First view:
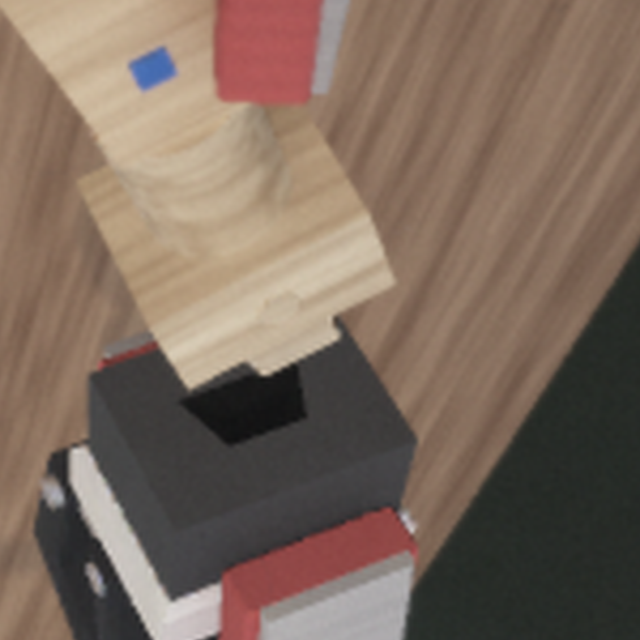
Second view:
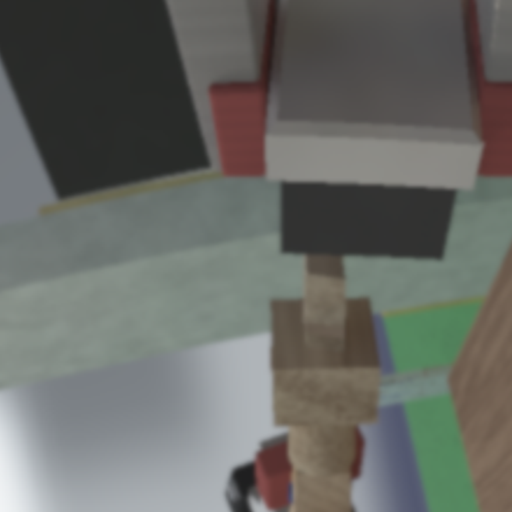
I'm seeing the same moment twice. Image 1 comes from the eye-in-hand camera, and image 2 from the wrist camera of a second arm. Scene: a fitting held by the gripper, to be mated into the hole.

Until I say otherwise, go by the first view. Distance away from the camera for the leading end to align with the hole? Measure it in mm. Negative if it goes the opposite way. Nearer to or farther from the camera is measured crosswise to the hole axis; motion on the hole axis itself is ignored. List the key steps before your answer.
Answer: The first view: leading end at x=289, y=335, hole at x=252, y=405
The second view: leading end at x=324, y=260, hole at x=362, y=180
Let g be the gap along the axis, d the offset away from the first view's camera, and s the offset to the right in the first view
s ≈ 2.6 mm
In the first view it looks 6.9 mm out along the axis: 0.57 g + 0.82 d - 0.01 s = 6.9
In the second view it looks 12.6 mm out along the axis: 0.69 g - 0.44 d - 0.58 s = 12.6
Solving: g = 17.9 mm, d = -4.0 mm
Final answer: 4.0
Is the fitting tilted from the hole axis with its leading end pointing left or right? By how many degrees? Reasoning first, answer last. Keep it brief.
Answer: Leading end at x=289, y=335
30 mm back along its center line: x=199, y=160
If it were straight, that would be at x=321, y=113
The difference has a component of 114.3 px left
At about 12.75 px/mm, that's 114.3 / 12.75 = 9.0 mm
Its rear end leans asin(9.0 / 30) = 17° that way, so its leading end points right
Final answer: 17° right
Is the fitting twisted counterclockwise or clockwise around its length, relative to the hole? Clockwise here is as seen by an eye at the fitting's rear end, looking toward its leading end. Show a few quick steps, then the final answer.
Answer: Across its leading end, its midline runs from x=237, y=361 to x=340, y=309
Matched to the hole, that would run from x=239, y=364 to x=338, y=306
So it's rolled about 4° clockwise
Final answer: Clockwise
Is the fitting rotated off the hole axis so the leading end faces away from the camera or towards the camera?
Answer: Away
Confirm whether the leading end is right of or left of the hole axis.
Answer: Right
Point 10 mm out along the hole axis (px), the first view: x=260, y=347
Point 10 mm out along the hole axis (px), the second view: x=358, y=227
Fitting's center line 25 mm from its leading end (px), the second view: x=322, y=389
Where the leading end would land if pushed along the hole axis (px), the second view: x=328, y=179
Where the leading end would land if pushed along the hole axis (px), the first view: x=273, y=441
